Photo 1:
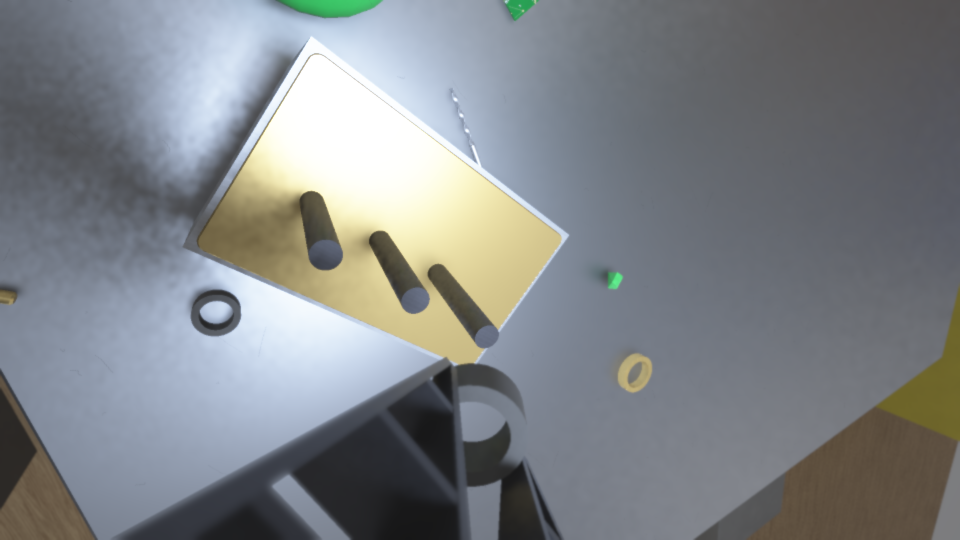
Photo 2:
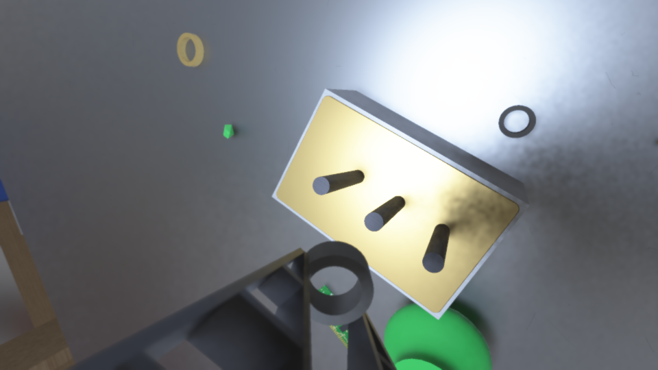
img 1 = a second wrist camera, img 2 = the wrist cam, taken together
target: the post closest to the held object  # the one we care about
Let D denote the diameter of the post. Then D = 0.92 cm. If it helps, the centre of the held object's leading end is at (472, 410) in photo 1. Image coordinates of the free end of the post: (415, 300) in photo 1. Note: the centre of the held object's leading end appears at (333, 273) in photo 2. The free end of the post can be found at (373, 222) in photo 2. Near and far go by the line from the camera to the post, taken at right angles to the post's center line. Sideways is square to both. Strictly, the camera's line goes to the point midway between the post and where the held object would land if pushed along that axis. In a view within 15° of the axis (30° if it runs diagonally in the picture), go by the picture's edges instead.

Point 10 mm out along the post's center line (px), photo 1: (424, 315)
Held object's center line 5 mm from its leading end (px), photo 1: (471, 423)
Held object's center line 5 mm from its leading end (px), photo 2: (334, 282)
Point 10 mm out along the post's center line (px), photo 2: (367, 226)
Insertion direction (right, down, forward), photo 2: [0.40, -0.10, 0.91]
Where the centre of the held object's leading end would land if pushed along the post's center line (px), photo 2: (380, 228)
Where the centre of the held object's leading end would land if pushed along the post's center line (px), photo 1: (405, 292)
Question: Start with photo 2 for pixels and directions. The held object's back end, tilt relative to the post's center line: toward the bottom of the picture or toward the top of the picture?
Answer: Down
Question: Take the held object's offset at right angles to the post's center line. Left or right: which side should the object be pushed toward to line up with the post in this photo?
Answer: left
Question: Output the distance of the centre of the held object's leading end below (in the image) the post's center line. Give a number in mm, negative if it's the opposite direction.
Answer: 2.9
